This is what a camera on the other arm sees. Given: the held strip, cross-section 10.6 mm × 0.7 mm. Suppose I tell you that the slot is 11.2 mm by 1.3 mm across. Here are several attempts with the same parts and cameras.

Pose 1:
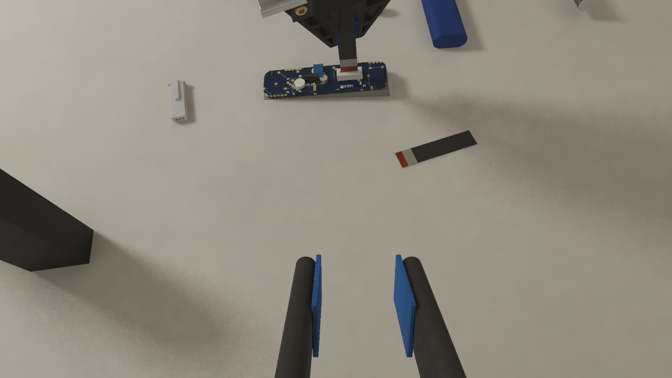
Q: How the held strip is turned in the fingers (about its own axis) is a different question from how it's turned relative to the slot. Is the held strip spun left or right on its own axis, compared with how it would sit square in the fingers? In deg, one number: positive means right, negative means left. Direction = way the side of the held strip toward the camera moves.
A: -19
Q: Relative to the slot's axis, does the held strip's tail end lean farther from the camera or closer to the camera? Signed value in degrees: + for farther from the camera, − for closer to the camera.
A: 0
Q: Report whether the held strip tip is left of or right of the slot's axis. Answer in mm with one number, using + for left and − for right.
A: 0
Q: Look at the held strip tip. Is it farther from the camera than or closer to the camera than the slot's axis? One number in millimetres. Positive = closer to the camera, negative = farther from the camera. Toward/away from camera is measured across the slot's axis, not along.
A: 0
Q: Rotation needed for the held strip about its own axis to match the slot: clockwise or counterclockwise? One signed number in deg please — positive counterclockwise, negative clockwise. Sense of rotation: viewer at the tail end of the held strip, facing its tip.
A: 0
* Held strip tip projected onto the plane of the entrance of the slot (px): (349, 70)

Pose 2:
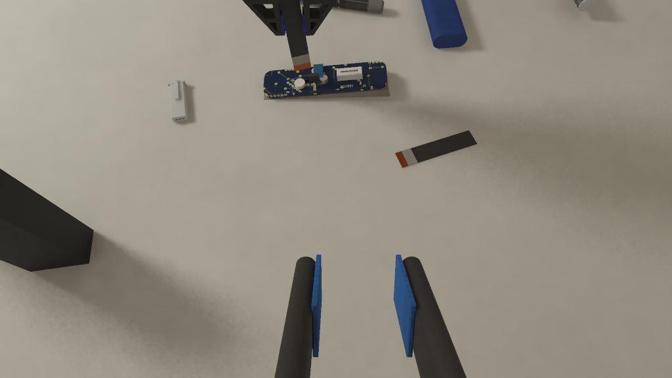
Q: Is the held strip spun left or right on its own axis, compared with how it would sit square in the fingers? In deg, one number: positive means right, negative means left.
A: +12
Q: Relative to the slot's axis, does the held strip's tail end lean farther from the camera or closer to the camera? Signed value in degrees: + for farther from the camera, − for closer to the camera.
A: +8
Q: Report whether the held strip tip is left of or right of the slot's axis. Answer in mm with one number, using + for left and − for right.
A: +28
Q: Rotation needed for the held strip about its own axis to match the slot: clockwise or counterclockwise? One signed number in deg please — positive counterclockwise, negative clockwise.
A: -12
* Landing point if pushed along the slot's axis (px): (304, 76)

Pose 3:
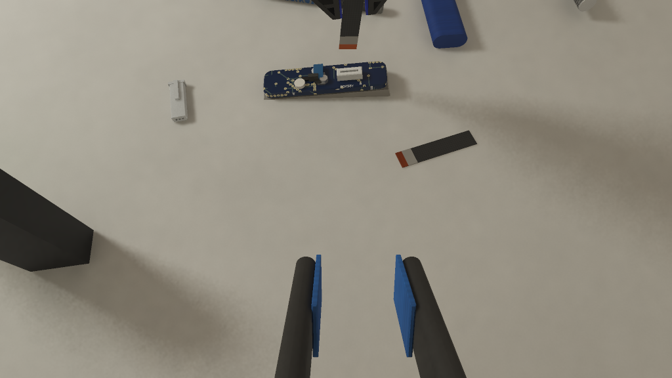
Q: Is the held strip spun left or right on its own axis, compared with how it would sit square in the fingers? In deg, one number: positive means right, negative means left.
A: 0
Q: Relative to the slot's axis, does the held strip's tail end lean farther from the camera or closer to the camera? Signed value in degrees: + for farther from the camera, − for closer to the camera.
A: -3
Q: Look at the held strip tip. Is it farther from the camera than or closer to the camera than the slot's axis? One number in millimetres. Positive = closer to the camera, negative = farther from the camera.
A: -2
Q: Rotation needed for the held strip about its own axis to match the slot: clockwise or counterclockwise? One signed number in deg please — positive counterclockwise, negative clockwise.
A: -3
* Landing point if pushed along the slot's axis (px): (349, 68)
